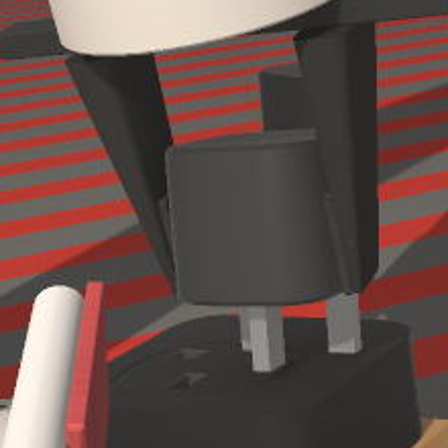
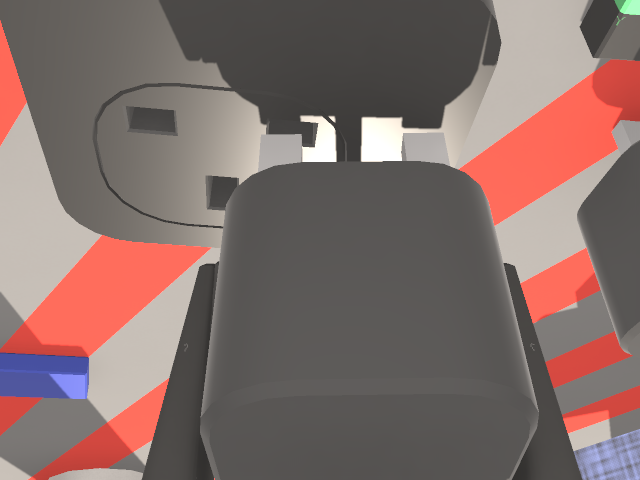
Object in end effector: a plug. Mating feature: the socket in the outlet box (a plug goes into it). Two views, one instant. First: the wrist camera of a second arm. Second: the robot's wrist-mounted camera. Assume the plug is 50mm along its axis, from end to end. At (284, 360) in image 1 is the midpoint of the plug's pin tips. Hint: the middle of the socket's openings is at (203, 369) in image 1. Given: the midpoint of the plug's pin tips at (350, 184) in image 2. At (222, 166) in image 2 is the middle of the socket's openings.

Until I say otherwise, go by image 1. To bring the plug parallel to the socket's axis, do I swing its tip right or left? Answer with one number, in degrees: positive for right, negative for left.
+4.2
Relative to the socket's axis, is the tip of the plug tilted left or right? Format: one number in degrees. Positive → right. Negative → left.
-4.2
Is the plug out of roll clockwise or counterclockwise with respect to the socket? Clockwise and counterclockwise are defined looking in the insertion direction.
Counterclockwise
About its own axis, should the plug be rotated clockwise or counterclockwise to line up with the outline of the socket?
Clockwise
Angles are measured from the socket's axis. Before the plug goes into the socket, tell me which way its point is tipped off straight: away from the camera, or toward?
Toward
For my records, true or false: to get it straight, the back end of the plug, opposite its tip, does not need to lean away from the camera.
True
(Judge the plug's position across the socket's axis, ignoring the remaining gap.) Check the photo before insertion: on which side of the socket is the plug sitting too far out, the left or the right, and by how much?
The right, 18.5 mm
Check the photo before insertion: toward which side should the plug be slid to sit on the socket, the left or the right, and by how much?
The left, 18.5 mm
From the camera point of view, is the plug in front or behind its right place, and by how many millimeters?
In front, 11.4 mm
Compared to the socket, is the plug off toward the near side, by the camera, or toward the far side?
Toward the near side, 11.4 mm.
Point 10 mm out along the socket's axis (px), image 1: (196, 329)
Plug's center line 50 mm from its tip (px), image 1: (266, 137)
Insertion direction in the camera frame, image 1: [0.15, 0.95, 0.27]
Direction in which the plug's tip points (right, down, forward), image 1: [0.08, 0.98, 0.18]
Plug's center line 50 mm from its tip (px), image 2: (365, 478)
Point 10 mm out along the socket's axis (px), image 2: (216, 214)
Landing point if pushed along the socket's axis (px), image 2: (350, 171)
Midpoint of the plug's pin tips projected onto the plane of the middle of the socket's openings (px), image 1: (285, 372)
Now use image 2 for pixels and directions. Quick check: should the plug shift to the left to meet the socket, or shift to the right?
It should shift to the left.
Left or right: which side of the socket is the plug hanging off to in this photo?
right
